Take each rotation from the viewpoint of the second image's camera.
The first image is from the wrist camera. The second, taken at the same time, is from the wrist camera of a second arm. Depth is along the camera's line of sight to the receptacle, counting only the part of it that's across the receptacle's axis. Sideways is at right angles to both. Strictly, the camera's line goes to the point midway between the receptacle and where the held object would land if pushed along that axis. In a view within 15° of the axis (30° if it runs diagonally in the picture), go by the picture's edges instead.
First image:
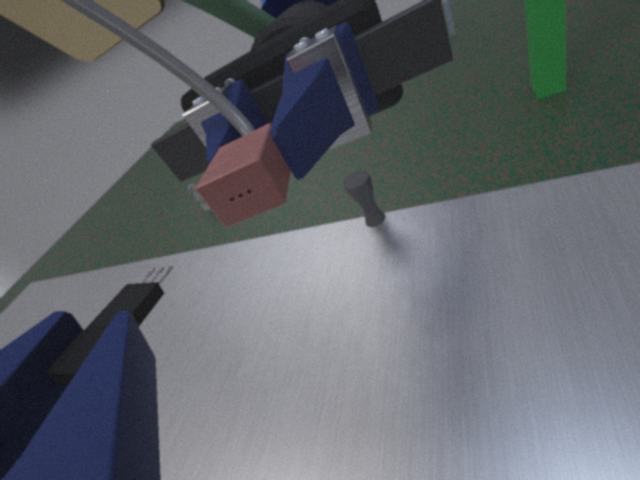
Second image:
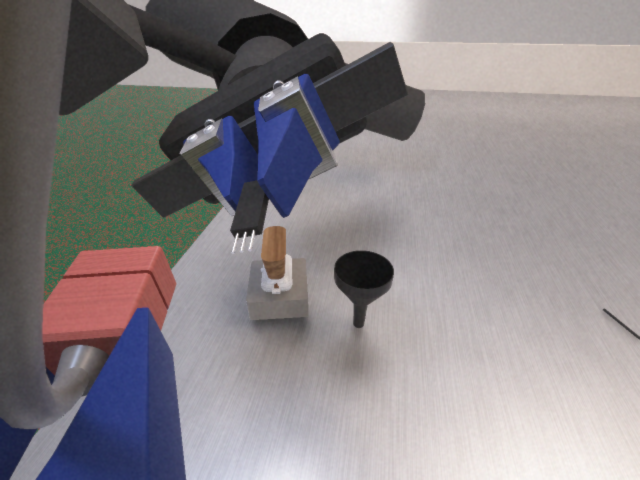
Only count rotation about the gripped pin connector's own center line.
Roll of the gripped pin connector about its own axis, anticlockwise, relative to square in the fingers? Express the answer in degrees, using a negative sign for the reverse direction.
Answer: -11
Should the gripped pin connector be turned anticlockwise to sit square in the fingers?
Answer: Yes
